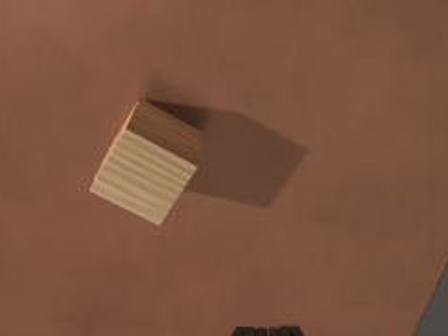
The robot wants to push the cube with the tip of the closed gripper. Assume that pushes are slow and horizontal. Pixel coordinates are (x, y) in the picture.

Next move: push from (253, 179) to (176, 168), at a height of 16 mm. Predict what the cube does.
It slides along with almost no turn.
